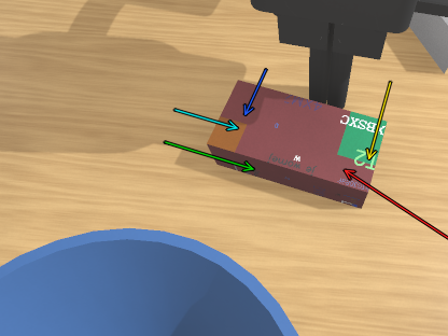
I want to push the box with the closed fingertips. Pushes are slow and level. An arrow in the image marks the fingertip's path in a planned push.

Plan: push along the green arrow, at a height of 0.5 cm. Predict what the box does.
It slides, and turns counterclockwise by about 15° (seen from above).

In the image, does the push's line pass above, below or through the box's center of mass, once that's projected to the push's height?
Below it

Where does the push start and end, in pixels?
From [165, 142] to [252, 168]
